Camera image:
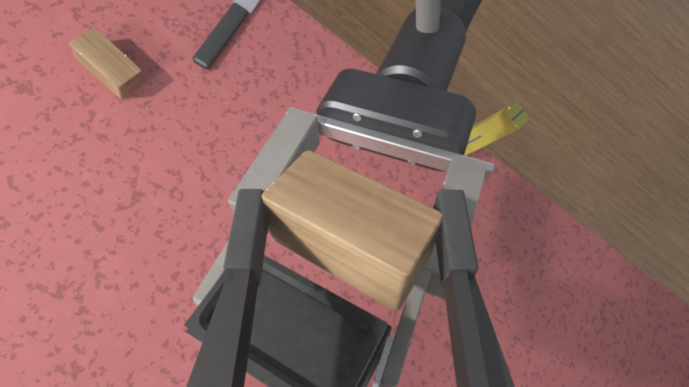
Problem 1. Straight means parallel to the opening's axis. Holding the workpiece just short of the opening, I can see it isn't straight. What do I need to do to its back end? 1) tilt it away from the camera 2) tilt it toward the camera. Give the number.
2
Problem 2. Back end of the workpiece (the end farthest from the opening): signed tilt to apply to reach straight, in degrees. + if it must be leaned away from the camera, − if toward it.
-6°
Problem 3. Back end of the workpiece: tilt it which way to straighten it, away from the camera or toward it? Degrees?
Toward the camera, 6°
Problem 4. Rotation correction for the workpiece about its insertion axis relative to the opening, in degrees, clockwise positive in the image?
-3
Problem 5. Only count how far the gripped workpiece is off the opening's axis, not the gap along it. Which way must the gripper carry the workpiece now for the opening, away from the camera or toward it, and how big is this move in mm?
Toward the camera, 16.5 mm.
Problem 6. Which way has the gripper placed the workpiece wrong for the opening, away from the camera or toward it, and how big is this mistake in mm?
Away from the camera, 16.5 mm.
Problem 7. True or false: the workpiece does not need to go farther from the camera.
True
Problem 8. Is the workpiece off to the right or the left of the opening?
It's off to the right.
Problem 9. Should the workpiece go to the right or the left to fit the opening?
It should go to the left.
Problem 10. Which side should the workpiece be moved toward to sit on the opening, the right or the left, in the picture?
left
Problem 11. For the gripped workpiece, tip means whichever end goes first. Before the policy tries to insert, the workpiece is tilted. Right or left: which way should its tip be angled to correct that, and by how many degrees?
Right, 5 degrees
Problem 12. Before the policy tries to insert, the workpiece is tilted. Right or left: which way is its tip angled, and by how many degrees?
Left, 5 degrees
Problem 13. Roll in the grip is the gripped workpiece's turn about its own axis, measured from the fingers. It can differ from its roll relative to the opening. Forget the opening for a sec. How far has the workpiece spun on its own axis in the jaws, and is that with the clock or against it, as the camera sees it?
32 degrees with the clock
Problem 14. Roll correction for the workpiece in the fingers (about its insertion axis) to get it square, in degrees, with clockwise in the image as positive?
-32°
